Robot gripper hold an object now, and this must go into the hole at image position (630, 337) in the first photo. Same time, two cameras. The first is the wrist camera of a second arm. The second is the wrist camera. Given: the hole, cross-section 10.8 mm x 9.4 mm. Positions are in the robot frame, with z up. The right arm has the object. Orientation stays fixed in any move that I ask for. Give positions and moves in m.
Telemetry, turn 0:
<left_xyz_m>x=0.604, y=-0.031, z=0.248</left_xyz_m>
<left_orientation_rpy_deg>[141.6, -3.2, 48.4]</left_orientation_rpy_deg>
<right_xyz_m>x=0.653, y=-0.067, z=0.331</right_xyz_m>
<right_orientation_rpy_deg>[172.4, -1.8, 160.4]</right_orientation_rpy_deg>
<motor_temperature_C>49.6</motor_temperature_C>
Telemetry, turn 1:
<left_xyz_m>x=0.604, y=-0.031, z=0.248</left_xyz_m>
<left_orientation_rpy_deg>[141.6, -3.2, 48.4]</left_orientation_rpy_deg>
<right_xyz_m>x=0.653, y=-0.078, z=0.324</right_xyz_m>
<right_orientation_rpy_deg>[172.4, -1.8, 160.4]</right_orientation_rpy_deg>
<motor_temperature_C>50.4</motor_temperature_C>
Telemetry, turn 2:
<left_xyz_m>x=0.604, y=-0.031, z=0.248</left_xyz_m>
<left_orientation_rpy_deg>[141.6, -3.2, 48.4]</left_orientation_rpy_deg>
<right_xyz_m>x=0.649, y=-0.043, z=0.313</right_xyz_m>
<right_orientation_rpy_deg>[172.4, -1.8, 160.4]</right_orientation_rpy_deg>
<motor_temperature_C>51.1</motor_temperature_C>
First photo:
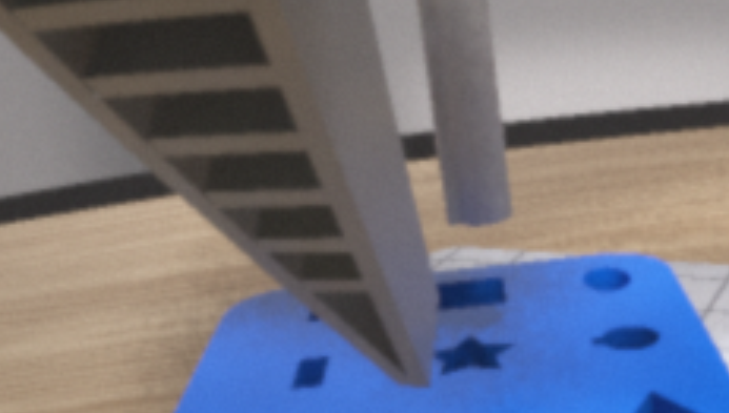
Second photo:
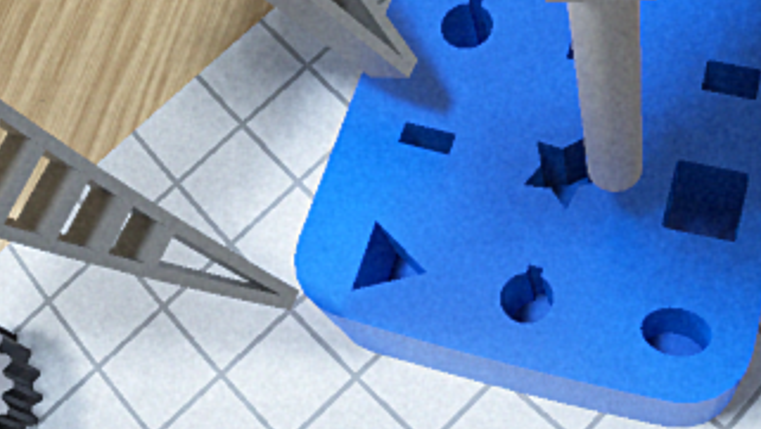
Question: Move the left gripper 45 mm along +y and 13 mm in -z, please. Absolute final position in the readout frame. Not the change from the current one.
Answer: x=0.604, y=0.014, z=0.235
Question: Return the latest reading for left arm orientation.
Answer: [141.6, -3.2, 48.4]
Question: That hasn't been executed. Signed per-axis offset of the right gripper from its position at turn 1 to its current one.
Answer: x=-0.004, y=0.035, z=-0.011
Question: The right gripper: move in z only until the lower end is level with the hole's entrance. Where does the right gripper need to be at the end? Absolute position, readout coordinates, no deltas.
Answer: x=0.649, y=-0.043, z=0.294
